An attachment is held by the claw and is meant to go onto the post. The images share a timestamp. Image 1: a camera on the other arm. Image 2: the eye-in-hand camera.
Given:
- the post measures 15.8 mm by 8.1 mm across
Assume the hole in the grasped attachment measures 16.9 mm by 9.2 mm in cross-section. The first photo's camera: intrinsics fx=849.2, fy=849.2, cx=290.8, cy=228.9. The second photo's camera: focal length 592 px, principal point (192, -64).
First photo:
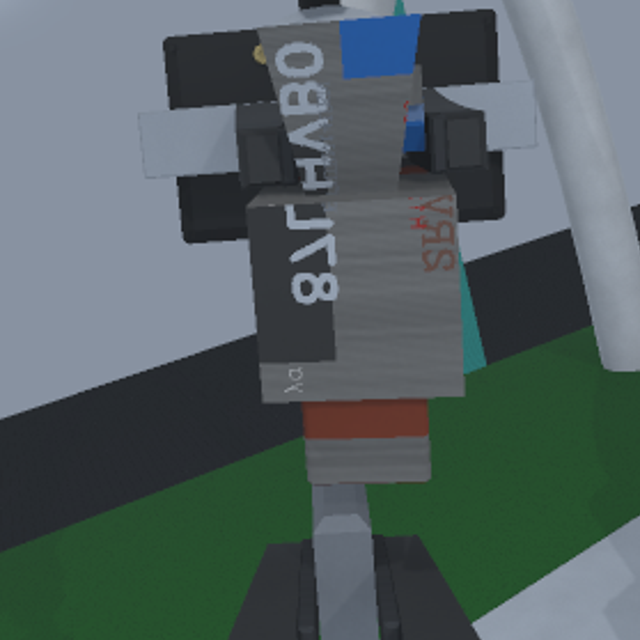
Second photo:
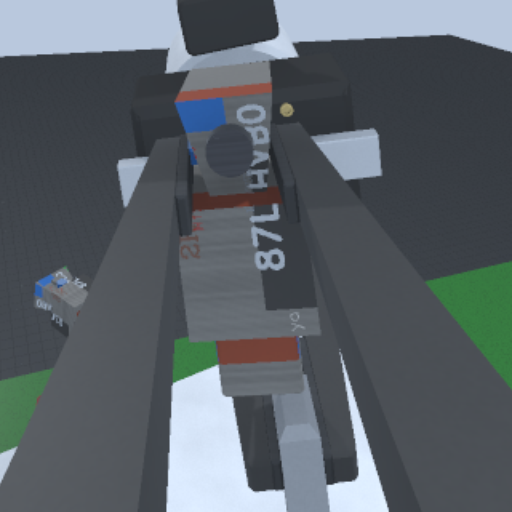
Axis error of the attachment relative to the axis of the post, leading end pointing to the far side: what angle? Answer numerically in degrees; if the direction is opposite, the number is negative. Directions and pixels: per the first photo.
3

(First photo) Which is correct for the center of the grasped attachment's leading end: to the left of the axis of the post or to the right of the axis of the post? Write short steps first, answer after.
Leading end at (370, 443), post at (339, 495)
Gap along the axis ≈ 8.5 mm
Pushed straight on, it lands at (374, 500)
Its miss has a component of 34.4 px right
Scale that way ≈ 6.95 px/mm
Offset = 34.4 / 6.95 = 4.9 mm
=> right

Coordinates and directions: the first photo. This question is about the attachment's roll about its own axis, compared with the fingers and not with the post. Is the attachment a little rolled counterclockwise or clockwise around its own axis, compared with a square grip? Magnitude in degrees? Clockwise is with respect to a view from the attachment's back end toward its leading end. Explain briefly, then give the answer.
Across its leading end, its midline runs from (314, 445) to (427, 442)
Square in the fingers, that would run from (314, 447) to (426, 440)
So it's rolled about 5° clockwise
=> 5° clockwise

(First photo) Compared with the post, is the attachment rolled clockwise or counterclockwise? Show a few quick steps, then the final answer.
Across its leading end, its midline runs from (314, 445) to (427, 442)
Matched to the post, that would run from (314, 447) to (426, 440)
So it's rolled about 5° clockwise
=> clockwise

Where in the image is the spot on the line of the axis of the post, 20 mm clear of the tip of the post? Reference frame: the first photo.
(329, 362)

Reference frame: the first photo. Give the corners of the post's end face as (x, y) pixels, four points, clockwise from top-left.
(322, 477), (353, 475), (357, 513), (323, 516)

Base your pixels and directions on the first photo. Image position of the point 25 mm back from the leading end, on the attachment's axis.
(359, 272)

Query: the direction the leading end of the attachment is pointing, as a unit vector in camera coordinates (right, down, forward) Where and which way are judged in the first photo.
[0.08, 0.98, 0.19]

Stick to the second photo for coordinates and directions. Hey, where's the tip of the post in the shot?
(292, 398)

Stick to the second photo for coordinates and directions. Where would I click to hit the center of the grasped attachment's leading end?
(262, 352)

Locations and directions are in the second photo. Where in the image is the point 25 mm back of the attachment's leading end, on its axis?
(246, 233)

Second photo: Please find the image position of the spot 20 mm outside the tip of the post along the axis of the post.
(280, 305)

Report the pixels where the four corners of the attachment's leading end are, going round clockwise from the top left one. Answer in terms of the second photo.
(227, 318), (296, 314), (305, 394), (221, 398)

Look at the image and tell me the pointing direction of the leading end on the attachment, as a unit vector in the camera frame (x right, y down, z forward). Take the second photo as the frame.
[0.13, 0.99, -0.01]

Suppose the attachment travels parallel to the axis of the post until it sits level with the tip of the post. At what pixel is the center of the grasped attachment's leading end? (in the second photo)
(267, 391)
